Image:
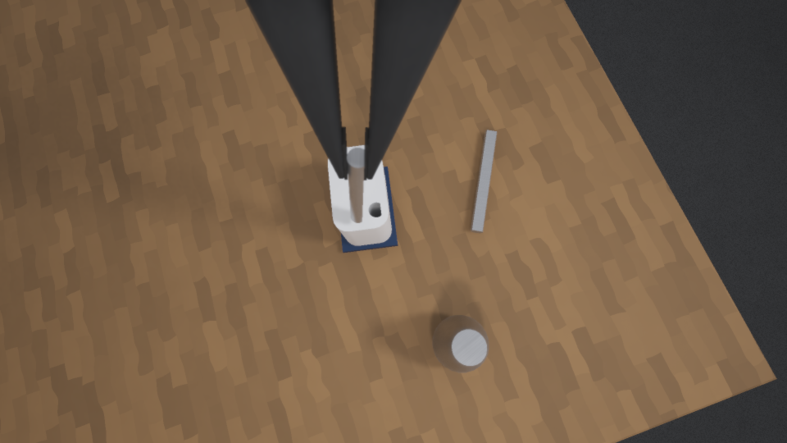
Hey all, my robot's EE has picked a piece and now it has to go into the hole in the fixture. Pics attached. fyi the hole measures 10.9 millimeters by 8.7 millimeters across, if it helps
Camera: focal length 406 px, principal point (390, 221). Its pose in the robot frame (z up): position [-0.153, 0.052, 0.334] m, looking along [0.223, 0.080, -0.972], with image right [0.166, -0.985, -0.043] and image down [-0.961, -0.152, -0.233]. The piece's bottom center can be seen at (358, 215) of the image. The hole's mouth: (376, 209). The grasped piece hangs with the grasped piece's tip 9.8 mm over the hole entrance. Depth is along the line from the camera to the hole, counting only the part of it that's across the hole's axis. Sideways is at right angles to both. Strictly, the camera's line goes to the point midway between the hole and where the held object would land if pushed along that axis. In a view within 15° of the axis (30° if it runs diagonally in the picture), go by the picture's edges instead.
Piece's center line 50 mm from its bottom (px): (358, 188)
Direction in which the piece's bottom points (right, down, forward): [-0.08, 0.28, 0.96]
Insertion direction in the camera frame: [0.04, 0.23, 0.97]
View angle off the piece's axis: 17°
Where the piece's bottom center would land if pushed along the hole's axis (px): (359, 219)
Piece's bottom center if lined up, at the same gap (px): (375, 206)
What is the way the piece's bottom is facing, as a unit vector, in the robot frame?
[-0.07, 0.11, -0.99]
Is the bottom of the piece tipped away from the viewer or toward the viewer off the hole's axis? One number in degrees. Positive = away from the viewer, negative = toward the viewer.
0
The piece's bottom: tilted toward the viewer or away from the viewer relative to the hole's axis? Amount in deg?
0°
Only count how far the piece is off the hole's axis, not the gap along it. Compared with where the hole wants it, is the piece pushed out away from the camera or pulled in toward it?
Pulled in
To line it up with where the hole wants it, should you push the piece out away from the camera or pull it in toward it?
Push out
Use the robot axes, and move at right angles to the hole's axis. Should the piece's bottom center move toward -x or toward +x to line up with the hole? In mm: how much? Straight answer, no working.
+x, 8 mm
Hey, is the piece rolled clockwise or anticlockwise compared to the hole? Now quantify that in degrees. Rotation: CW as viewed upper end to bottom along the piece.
Clockwise, 7°
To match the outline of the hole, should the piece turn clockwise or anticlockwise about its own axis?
Anticlockwise
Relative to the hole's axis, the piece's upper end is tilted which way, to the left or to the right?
Right
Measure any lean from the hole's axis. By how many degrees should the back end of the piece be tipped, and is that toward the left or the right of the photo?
7°, toward the left.
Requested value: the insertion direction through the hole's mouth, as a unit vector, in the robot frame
[0.00, 0.00, -1.00]
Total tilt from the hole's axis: 7°
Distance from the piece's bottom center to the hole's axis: 13 mm
